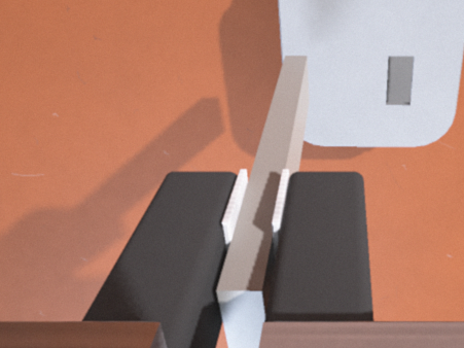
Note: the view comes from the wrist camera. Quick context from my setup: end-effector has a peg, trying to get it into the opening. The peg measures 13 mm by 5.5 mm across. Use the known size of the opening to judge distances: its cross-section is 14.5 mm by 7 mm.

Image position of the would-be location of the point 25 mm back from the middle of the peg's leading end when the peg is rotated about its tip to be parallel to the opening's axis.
[286, 124]
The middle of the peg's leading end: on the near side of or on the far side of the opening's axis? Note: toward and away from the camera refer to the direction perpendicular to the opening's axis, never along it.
Near side
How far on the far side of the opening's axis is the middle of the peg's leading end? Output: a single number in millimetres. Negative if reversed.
-4.3
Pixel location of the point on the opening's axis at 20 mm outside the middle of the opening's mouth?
[406, 113]
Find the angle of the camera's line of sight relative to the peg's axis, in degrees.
26°
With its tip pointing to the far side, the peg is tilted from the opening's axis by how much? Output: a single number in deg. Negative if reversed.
-3
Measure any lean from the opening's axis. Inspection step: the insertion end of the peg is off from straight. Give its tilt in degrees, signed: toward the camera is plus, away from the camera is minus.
3°
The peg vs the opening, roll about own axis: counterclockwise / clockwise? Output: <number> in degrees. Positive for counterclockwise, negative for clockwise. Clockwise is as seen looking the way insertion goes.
0
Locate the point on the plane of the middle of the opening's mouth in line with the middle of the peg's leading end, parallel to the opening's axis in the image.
[300, 66]
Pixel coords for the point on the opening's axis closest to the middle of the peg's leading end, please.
[402, 94]
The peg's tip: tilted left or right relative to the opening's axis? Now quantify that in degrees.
0°
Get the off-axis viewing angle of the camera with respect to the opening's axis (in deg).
23°
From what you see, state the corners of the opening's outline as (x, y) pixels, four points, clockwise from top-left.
[388, 56], [414, 56], [410, 105], [385, 105]
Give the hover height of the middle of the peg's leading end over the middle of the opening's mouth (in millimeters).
9.2 mm
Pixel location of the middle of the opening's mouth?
[399, 81]
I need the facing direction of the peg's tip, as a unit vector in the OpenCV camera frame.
[0.02, -0.55, 0.83]
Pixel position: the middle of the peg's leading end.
[297, 79]
